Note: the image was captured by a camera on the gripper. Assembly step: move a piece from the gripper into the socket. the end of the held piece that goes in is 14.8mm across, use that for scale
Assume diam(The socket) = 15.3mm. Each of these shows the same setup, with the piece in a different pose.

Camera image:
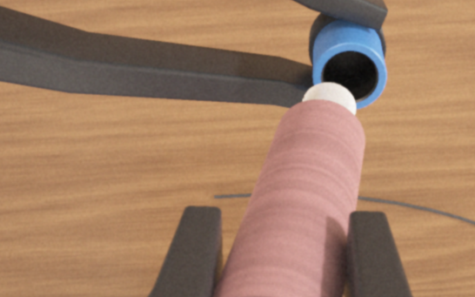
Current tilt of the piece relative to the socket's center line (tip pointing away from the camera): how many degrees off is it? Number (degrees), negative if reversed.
1

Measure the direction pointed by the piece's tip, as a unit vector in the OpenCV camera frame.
[0.16, -0.48, 0.86]

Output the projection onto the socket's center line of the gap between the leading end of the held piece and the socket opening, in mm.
9.7 mm

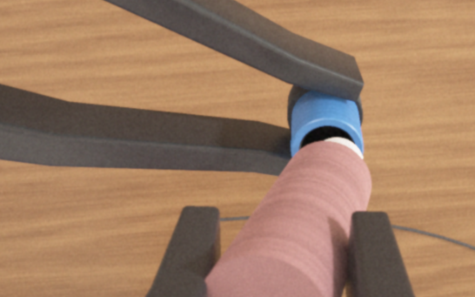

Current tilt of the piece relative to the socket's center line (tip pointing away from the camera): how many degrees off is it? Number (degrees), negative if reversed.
16

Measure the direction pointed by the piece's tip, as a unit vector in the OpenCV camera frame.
[0.19, -0.26, 0.95]

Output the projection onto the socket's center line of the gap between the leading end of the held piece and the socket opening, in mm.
5.5 mm

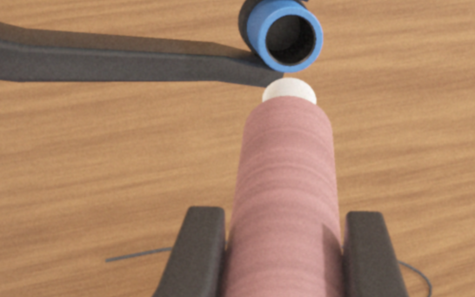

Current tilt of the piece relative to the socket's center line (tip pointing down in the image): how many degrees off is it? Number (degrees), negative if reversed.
-9

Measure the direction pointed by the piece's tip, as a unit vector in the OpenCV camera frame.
[0.01, -0.50, 0.86]

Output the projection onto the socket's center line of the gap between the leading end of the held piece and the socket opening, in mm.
30.7 mm

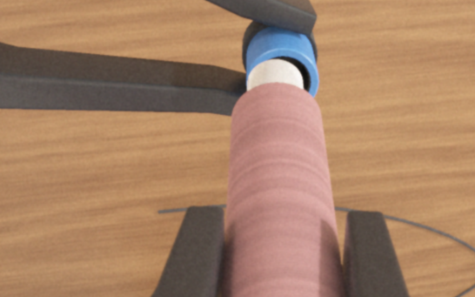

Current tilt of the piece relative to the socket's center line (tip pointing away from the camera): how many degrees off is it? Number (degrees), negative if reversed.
-6

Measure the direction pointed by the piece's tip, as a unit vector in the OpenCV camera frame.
[-0.04, -0.58, 0.82]

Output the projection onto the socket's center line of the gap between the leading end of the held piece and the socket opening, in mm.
11.8 mm

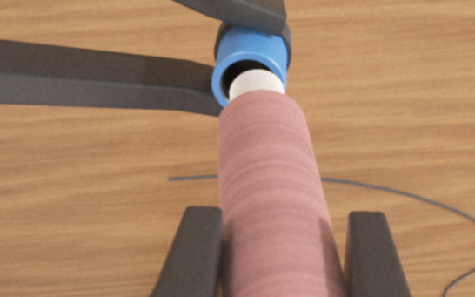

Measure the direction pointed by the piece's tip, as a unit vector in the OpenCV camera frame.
[-0.11, -0.54, 0.84]

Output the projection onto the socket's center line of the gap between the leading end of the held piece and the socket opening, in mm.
7.3 mm

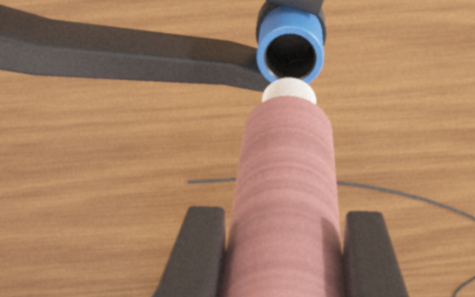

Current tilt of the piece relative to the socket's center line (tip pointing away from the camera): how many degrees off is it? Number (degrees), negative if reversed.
0

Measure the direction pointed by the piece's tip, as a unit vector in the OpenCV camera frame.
[0.01, -0.50, 0.86]

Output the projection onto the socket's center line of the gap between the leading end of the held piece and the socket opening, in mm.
29.8 mm

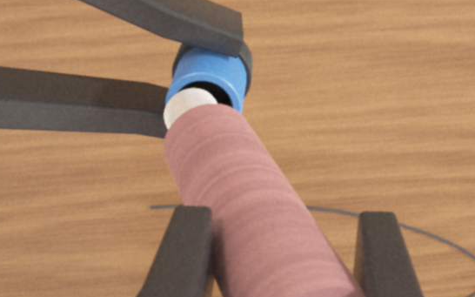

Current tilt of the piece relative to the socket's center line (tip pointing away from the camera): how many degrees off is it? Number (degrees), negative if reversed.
8

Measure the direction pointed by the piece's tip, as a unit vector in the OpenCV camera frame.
[-0.35, -0.45, 0.82]

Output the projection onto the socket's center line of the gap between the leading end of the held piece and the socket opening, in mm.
3.2 mm

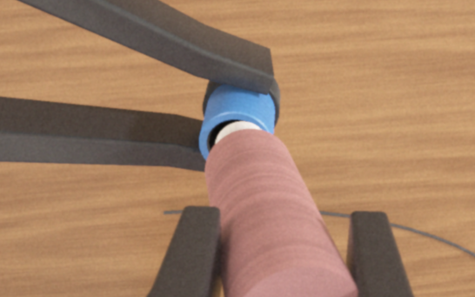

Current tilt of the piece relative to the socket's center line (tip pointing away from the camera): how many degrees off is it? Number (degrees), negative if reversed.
14

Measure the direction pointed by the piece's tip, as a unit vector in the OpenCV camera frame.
[-0.18, -0.32, 0.93]

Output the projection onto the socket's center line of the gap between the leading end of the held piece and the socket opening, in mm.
2.1 mm
